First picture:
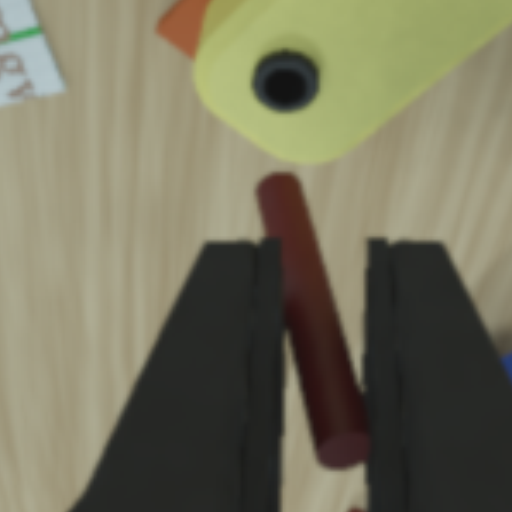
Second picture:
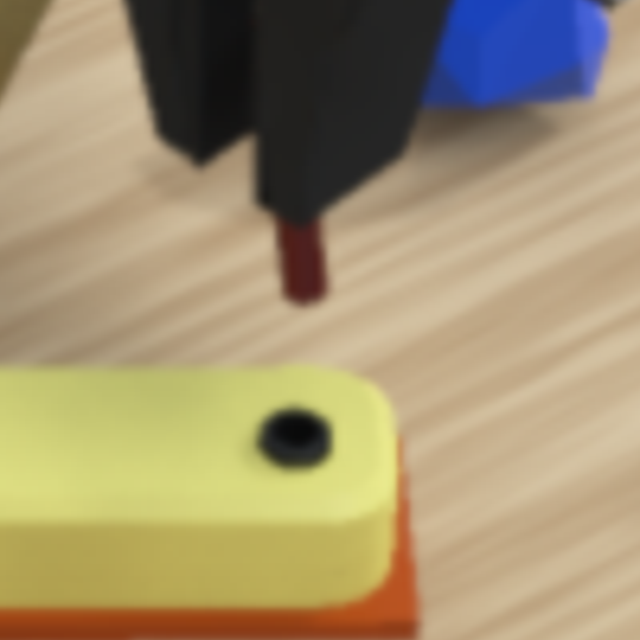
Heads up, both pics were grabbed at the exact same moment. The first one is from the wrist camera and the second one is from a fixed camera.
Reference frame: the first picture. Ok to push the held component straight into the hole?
Not yet. Swing the held component's rear end 11 deg left, pivoting on its tip. Then push it straight in.
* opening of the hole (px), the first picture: (285, 87)
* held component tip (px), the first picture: (278, 190)
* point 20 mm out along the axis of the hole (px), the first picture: (279, 195)
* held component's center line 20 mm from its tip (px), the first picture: (316, 335)
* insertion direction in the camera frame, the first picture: [0.00, -0.77, 0.64]
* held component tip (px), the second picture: (305, 292)
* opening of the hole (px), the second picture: (296, 430)
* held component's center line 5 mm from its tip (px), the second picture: (301, 251)
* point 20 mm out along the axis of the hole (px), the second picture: (305, 285)
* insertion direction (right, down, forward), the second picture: [0.00, 0.75, 0.66]
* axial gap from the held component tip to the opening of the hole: 19.1 mm
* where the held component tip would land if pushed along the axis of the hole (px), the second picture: (296, 430)
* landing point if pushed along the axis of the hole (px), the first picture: (284, 87)
